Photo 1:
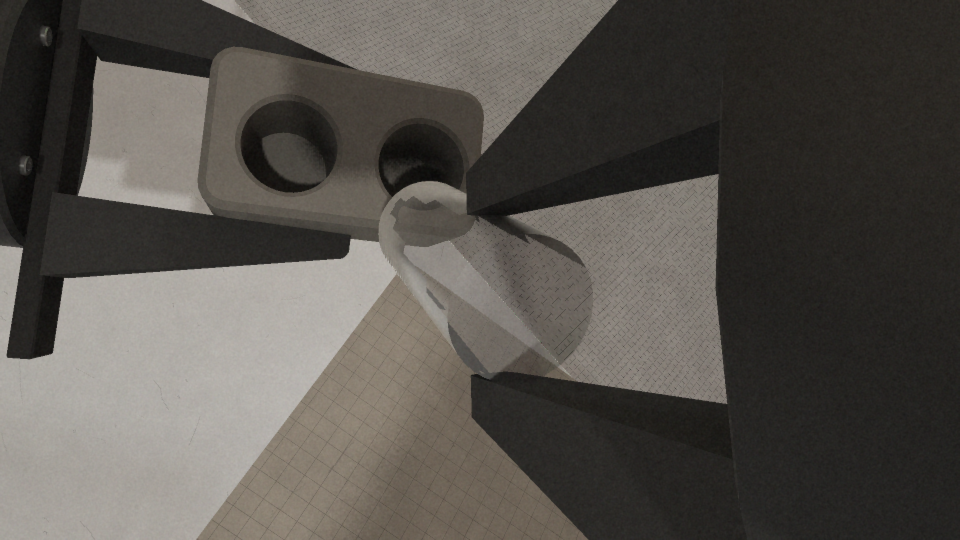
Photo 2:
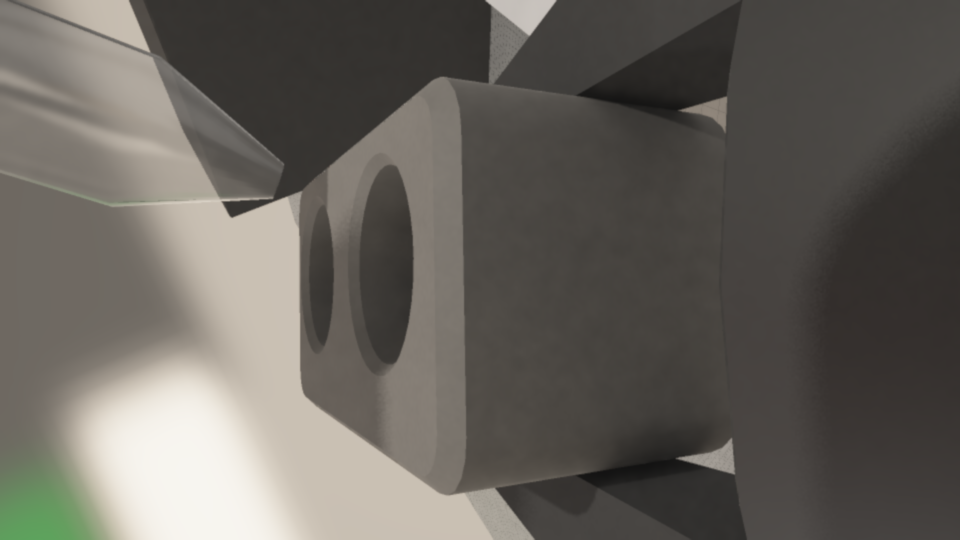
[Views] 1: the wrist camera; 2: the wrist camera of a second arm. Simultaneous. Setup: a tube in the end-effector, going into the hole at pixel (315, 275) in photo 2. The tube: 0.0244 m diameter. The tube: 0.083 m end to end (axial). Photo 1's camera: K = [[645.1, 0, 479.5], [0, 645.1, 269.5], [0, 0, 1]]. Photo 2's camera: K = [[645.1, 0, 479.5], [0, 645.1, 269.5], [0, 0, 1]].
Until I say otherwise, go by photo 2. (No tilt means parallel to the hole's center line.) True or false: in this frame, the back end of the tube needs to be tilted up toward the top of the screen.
False

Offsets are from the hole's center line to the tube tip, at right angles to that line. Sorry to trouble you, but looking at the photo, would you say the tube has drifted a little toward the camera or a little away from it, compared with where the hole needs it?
toward

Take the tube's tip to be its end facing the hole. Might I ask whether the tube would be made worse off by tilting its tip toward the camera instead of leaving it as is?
Yes

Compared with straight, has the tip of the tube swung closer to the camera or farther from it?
closer

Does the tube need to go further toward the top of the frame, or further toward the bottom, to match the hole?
Further toward the bottom
